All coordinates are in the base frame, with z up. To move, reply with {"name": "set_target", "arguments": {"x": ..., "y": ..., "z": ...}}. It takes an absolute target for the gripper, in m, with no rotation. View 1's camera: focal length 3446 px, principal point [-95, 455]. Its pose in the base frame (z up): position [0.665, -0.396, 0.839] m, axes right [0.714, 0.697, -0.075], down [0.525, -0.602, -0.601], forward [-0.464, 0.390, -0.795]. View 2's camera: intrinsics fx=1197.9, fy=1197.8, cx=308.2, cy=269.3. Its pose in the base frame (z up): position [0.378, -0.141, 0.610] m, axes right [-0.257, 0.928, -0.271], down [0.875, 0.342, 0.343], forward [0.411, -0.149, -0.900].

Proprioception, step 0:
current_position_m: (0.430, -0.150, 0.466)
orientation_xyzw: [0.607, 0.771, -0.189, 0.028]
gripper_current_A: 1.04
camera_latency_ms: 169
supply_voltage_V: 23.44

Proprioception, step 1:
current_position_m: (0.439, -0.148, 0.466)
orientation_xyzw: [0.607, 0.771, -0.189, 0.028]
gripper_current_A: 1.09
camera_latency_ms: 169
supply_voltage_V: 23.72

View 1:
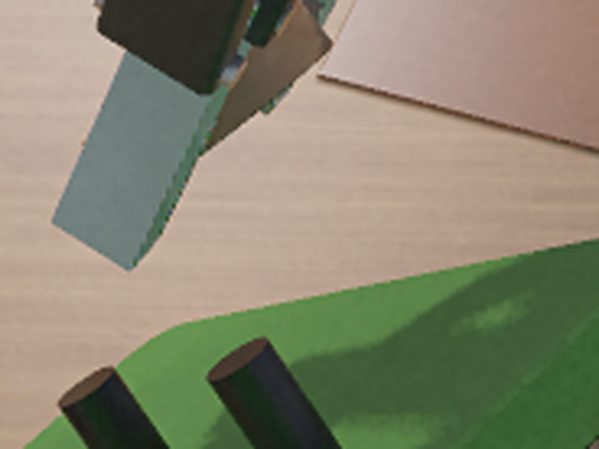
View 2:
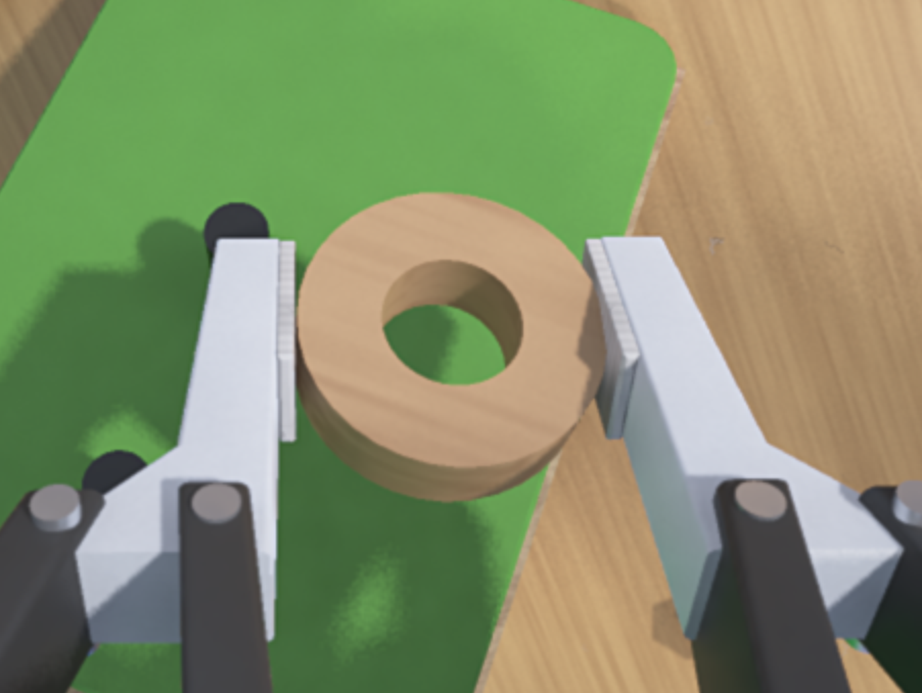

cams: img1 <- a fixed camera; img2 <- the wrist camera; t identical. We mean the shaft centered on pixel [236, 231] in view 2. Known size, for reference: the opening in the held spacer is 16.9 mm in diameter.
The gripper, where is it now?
(0.439, -0.148, 0.466)
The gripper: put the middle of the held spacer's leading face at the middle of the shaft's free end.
{"name": "set_target", "arguments": {"x": 0.442, "y": -0.183, "z": 0.442}}
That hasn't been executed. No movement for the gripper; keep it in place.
{"name": "set_target", "arguments": {"x": 0.439, "y": -0.148, "z": 0.466}}
